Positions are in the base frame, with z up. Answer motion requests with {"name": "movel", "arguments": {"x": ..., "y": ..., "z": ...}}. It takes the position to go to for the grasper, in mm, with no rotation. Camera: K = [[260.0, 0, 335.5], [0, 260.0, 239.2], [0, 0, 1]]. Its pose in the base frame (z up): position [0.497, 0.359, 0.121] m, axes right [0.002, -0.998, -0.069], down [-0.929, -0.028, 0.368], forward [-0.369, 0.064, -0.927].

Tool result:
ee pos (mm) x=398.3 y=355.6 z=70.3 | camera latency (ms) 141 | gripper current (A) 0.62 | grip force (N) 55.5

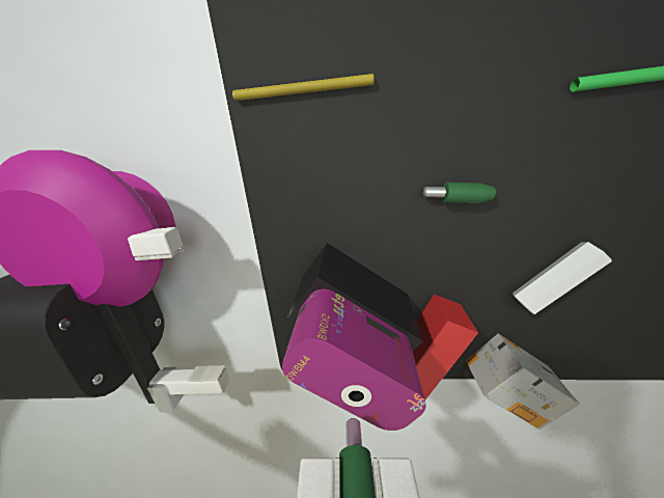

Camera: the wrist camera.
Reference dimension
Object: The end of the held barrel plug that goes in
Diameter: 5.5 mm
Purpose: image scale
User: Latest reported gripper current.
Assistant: 0.62 A

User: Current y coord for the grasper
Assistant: 355.6

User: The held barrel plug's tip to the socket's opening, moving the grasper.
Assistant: {"name": "movel", "arguments": {"x": 403.4, "y": 354.5, "z": 64.0}}
